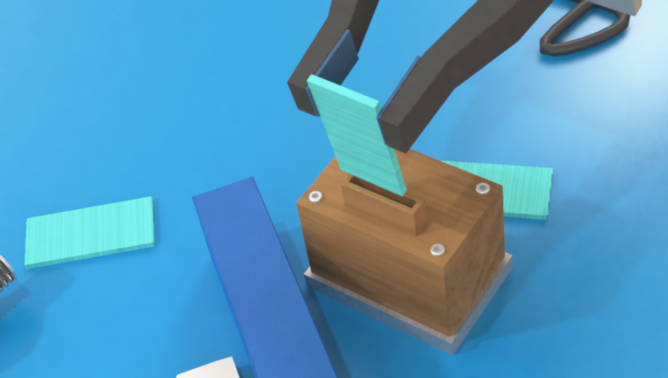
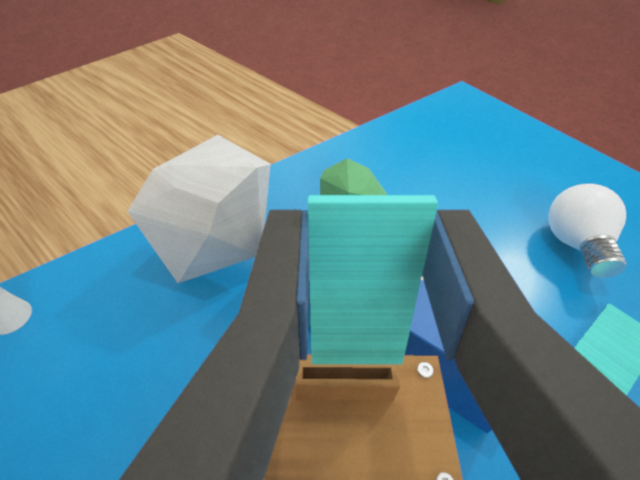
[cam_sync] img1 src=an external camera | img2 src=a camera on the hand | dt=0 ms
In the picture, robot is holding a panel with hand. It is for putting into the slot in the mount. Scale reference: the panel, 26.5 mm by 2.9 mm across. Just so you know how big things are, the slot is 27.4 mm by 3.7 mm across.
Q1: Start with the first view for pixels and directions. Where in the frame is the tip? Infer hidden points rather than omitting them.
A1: [373, 180]
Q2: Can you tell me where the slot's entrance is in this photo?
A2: [382, 191]
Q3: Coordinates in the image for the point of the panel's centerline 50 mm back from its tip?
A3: [346, 101]
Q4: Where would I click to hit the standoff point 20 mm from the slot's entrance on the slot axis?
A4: [377, 154]
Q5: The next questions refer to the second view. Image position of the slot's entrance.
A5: [347, 373]
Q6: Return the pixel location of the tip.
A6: [356, 360]
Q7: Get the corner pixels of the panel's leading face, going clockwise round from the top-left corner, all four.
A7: [311, 356], [400, 356], [402, 364], [311, 364]
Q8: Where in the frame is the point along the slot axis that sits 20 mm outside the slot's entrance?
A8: [352, 343]
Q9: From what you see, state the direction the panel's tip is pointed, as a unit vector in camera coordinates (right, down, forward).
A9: [0.00, 0.78, 0.62]
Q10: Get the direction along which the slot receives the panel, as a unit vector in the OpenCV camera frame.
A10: [-0.02, 0.65, 0.76]
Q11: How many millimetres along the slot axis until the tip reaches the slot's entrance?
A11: 6.2 mm
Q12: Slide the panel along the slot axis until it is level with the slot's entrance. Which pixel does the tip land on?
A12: [354, 369]
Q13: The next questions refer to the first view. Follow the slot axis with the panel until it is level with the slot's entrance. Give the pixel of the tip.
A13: [375, 191]
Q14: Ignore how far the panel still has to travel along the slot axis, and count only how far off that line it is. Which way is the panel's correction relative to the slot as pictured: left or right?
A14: Right
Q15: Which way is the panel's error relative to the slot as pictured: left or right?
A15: Left
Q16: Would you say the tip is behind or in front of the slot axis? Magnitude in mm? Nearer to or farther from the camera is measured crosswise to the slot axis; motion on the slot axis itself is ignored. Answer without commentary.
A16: behind, 0.5 mm
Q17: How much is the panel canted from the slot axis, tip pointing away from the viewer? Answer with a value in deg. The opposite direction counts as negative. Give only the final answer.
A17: 9
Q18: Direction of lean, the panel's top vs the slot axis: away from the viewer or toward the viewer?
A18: toward
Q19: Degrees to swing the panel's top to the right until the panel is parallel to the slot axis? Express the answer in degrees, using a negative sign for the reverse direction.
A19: 6
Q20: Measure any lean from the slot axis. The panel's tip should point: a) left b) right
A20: a
